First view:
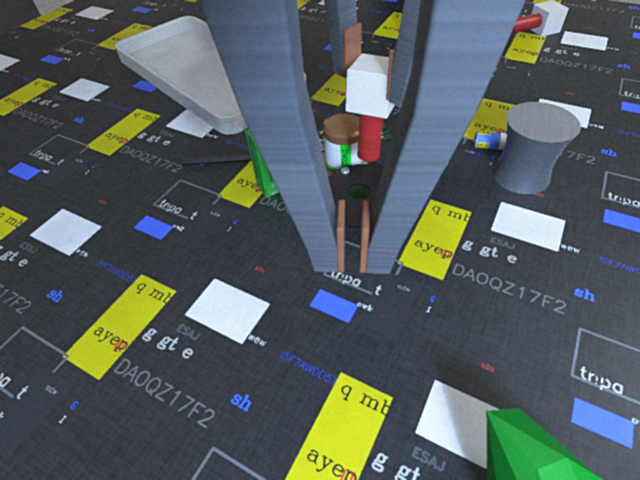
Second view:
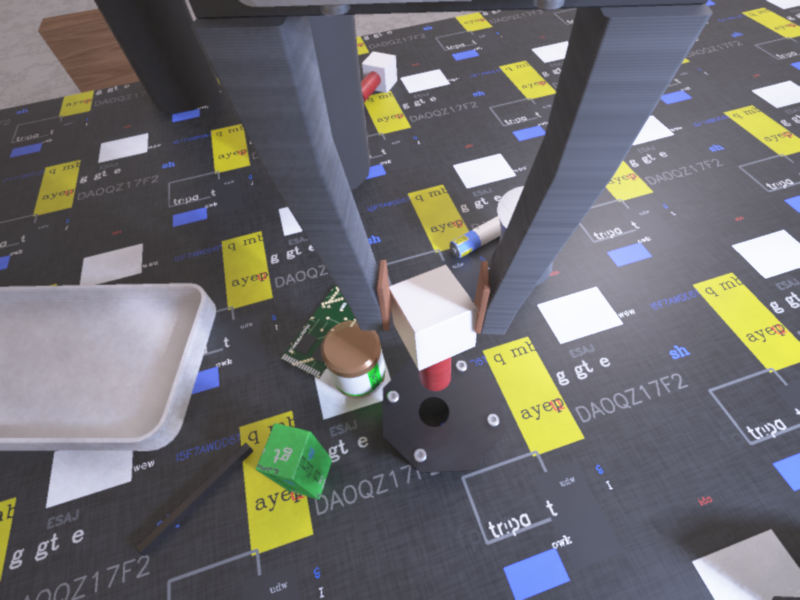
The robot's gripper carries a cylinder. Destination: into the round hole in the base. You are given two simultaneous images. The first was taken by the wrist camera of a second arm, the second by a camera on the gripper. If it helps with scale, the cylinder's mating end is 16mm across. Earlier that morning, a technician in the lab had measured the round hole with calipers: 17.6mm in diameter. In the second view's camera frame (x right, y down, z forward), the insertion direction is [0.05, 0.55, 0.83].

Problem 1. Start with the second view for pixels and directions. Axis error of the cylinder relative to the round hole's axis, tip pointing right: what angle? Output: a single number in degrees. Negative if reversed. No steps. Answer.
+3

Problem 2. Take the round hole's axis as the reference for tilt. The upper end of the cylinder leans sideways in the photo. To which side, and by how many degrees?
Left, 3°

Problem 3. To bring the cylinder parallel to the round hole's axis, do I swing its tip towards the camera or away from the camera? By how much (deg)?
Away, 5 deg

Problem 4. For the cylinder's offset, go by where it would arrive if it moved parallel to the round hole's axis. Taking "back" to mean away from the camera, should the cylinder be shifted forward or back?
forward

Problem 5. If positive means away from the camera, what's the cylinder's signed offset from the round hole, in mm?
+8 mm
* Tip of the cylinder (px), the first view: (368, 155)
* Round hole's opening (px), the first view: (359, 191)
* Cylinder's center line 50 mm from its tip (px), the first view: (373, 88)
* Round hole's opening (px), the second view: (433, 411)
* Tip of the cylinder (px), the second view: (435, 377)
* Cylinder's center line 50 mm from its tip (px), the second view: (432, 319)
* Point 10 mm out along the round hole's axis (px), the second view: (434, 405)
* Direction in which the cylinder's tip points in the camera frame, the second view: [0.09, 0.63, 0.77]
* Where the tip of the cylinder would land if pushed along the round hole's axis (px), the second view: (434, 397)
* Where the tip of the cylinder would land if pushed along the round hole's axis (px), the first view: (366, 185)

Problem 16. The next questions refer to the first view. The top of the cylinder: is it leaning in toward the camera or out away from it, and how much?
Out away from the camera, 6 degrees

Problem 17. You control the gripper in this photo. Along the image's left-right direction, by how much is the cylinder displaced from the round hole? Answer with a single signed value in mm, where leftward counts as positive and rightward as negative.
-6 mm

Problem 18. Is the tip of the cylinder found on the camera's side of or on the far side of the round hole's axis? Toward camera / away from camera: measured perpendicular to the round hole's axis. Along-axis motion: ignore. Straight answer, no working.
Far side

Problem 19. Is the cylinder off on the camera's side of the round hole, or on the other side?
the other side
